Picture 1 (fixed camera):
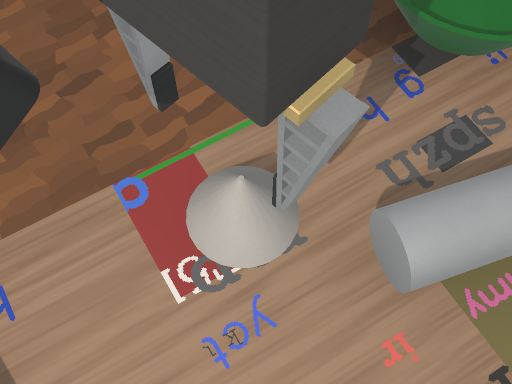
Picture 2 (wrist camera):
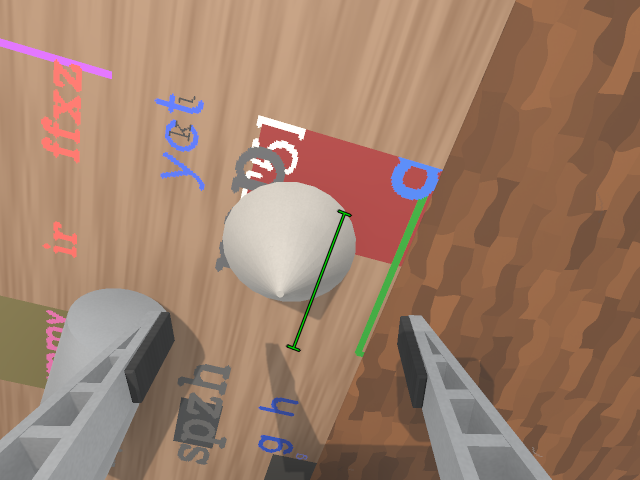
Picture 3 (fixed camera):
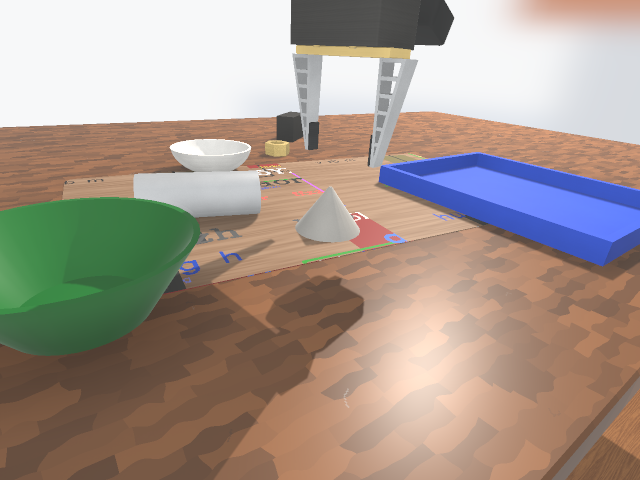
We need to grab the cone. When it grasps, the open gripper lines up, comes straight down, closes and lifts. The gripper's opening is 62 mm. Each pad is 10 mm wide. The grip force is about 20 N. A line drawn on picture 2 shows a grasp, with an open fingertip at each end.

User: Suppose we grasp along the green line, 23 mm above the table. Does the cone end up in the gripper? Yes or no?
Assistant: No

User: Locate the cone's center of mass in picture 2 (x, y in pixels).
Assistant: (287, 256)
